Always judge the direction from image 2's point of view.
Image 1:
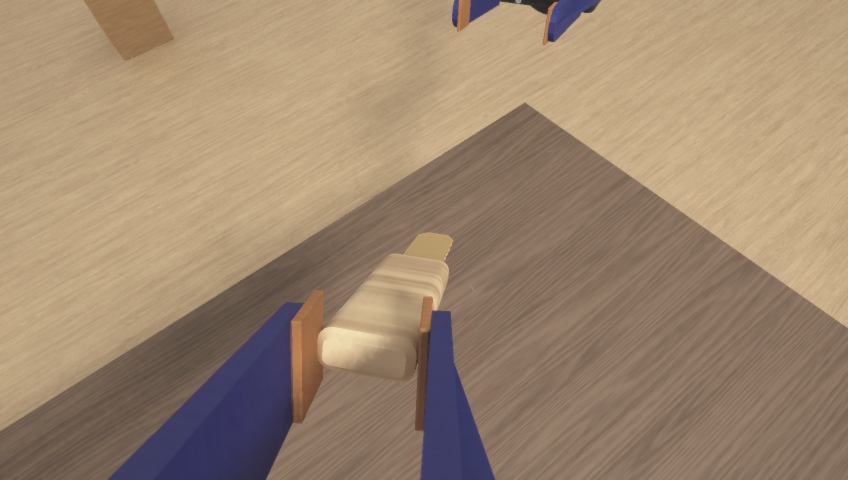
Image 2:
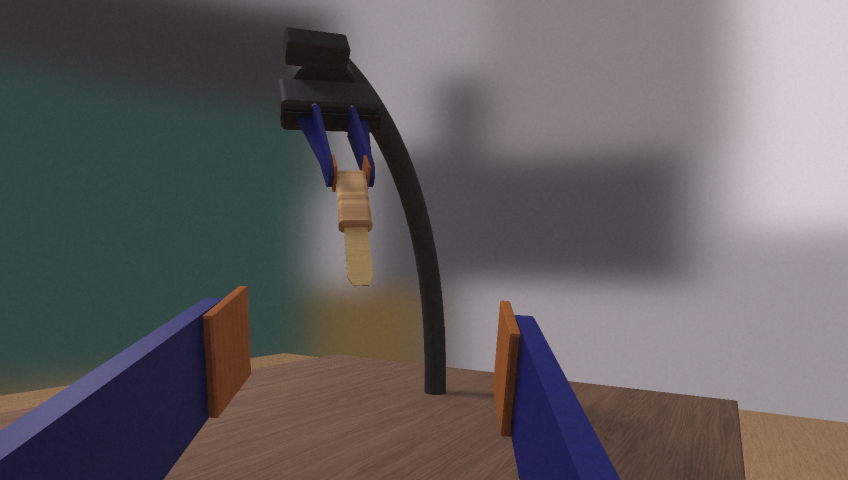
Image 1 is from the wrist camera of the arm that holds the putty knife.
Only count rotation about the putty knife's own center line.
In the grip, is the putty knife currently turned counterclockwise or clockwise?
Counterclockwise
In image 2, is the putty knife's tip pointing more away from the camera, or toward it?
Toward
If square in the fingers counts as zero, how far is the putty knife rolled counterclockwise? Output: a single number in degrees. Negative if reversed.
4
